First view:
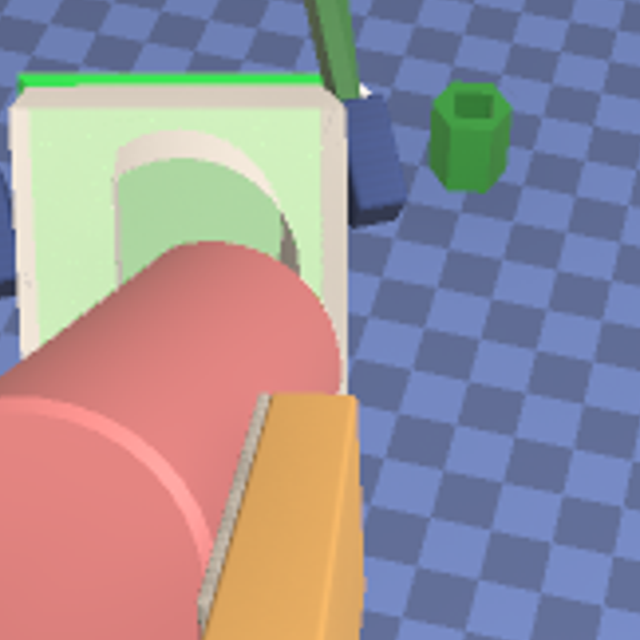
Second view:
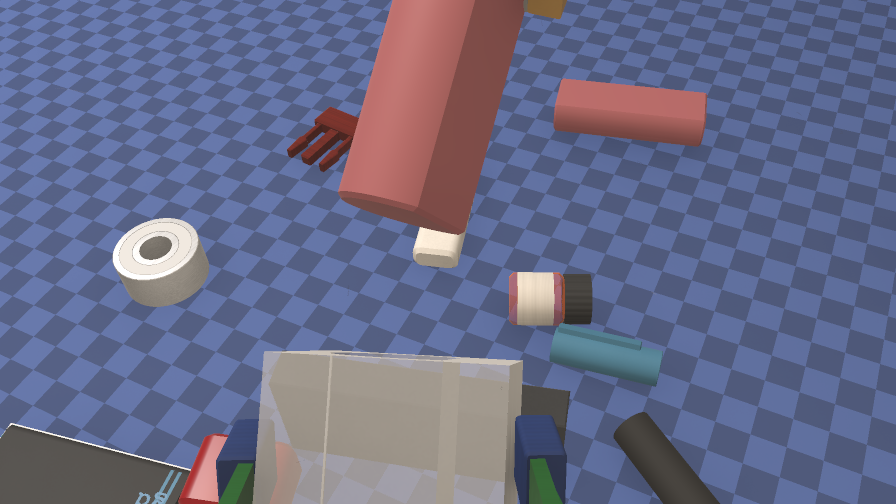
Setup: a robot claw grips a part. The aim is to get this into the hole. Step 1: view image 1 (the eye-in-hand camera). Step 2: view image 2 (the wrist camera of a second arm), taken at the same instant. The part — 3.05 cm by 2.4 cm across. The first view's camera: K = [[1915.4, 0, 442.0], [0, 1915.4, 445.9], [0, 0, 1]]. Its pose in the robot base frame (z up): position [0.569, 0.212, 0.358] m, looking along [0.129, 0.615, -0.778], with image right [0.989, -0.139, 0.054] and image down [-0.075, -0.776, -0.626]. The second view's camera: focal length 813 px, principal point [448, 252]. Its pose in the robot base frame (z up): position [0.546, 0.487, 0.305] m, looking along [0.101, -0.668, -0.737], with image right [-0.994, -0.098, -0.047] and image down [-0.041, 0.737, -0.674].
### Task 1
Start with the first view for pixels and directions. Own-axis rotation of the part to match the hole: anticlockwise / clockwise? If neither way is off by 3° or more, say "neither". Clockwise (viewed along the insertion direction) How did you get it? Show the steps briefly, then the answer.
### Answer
Across its leading end, its midline runs from [130, 339] to [303, 389]
Matched to the hole, that would run from [128, 362] to [306, 366]
So it's rolled about 15° clockwise
Answer: anticlockwise
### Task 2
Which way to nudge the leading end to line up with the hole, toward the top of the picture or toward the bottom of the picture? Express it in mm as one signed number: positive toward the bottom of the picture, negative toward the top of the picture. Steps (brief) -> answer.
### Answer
Leading end at [217, 364], hole at [184, 274]
Gap along the axis ≈ 29.5 mm
Pushed straight in, it lands at [210, 317]
Its miss has a component of 43.7 px toward the bottom of the picture
Scale that way ≈ 7.27 px/mm
Offset = 43.7 / 7.27 = 6.0 mm
Answer: -6.0
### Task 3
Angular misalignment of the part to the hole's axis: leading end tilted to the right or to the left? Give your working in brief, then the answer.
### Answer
Leading end at [217, 364]
50 mm back along its center line: [121, 477]
If it were straight, that would be at [234, 477]
The difference has a component of 113.1 px to the left
At about 10.47 px/mm, that's 113.1 / 10.47 = 10.8 mm
Its tail end leans asin(10.8 / 50) = 12° that way, so its leading end points to the right
Answer: right
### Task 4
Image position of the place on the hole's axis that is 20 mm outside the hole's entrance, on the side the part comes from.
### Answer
[186, 302]
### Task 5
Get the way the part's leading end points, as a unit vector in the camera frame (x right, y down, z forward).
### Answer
[0.07, -0.26, 0.96]
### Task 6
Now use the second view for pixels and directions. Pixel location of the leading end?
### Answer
[405, 216]
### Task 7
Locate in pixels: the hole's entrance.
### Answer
[408, 356]
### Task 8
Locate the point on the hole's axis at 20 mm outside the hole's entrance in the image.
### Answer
[413, 258]
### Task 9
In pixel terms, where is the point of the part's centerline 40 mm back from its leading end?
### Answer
[454, 40]
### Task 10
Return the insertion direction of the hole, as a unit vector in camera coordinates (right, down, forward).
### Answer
[-0.05, 0.99, -0.11]
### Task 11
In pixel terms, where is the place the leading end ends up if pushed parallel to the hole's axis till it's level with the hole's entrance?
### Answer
[397, 355]
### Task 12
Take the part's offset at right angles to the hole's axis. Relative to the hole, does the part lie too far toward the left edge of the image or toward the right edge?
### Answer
It lies too far toward the left edge.
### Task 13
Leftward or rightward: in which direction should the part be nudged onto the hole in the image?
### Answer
Rightward
